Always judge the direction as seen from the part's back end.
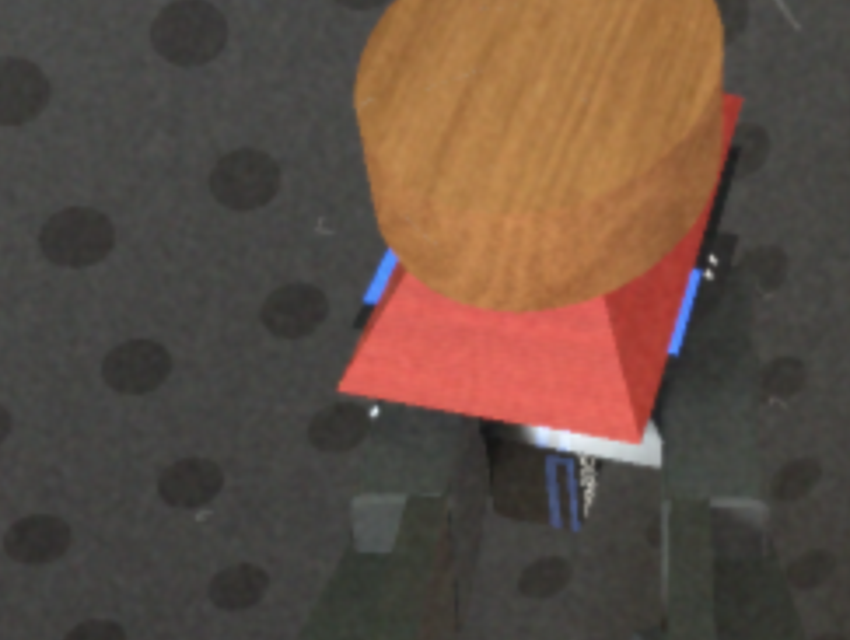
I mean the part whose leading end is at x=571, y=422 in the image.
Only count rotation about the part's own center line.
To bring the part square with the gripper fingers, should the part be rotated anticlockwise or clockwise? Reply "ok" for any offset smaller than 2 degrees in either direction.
anticlockwise
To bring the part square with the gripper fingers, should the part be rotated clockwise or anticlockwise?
anticlockwise
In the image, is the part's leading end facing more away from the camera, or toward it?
away
